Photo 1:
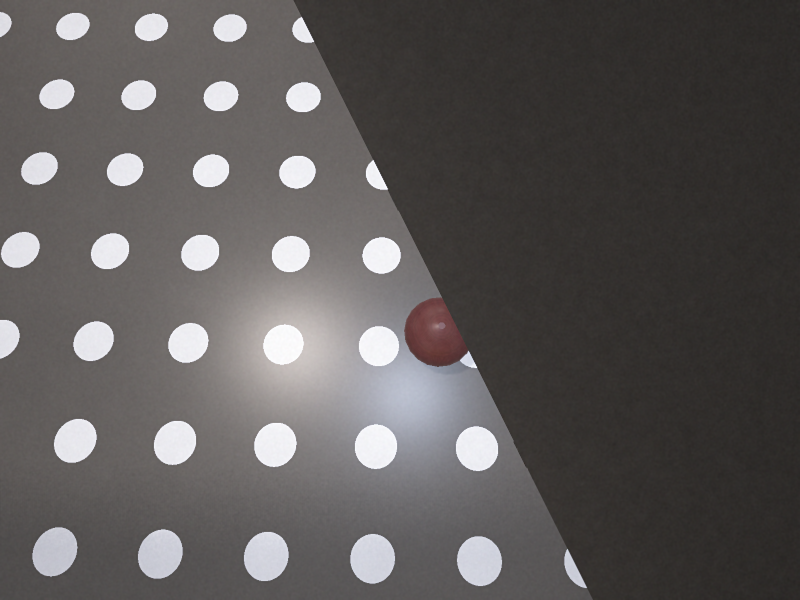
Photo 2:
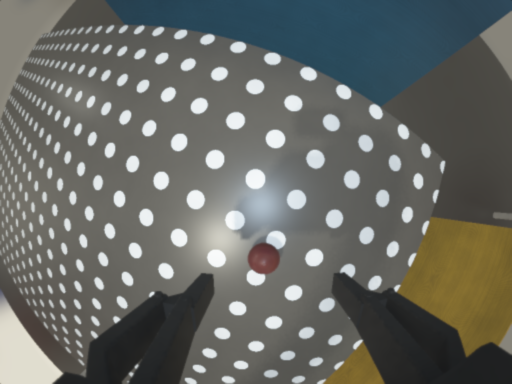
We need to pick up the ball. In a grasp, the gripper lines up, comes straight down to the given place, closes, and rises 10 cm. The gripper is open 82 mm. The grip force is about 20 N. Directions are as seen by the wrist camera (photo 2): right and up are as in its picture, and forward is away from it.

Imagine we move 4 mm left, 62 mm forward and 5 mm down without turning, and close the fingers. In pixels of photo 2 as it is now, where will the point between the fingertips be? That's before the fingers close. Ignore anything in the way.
(264, 262)

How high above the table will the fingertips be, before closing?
23 mm

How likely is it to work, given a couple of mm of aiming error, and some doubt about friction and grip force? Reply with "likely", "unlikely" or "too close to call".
too close to call

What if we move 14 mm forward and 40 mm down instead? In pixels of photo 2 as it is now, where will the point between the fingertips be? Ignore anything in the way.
(271, 319)

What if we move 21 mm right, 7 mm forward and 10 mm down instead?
(301, 292)
